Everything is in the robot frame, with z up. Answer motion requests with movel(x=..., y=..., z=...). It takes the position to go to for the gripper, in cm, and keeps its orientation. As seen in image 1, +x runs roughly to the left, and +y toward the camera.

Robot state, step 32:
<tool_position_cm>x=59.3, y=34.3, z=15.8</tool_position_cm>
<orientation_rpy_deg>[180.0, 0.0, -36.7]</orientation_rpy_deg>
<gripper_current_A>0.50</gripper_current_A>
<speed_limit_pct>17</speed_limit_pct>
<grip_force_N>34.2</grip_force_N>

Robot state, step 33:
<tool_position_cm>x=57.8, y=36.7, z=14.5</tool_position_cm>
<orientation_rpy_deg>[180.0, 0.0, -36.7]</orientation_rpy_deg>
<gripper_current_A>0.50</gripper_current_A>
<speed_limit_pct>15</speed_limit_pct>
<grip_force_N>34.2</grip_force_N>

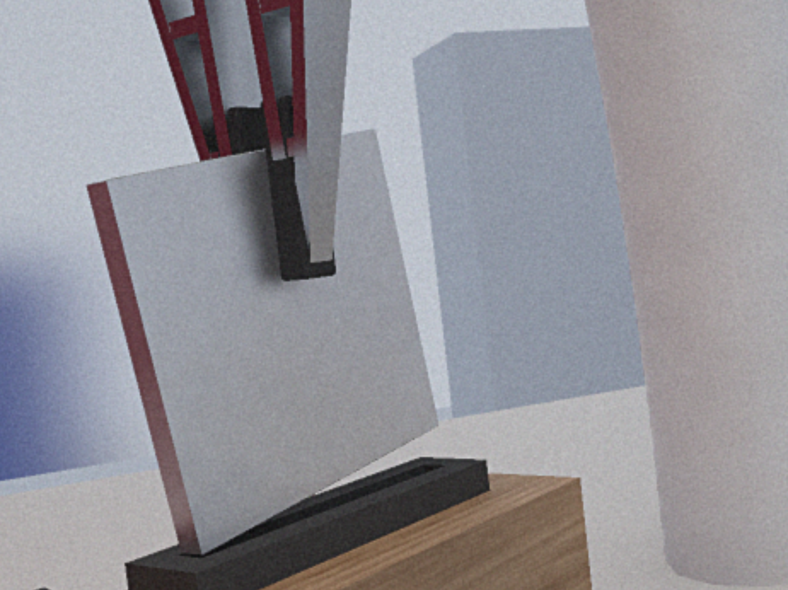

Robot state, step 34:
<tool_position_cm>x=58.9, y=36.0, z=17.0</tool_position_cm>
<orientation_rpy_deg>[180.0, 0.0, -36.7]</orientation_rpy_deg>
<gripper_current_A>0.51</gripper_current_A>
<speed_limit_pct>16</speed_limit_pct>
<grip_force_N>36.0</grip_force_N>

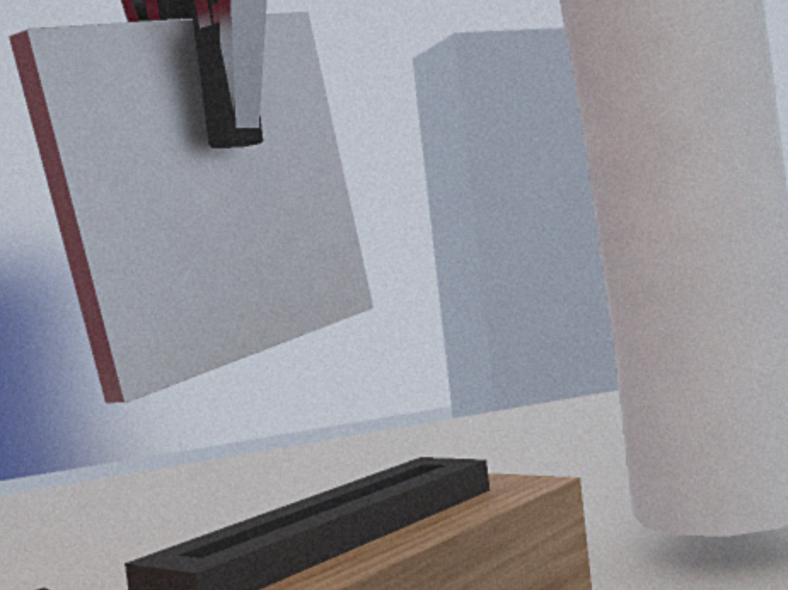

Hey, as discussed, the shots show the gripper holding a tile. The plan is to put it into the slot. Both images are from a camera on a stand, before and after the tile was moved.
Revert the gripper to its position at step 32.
movel(x=59.3, y=34.3, z=15.8)
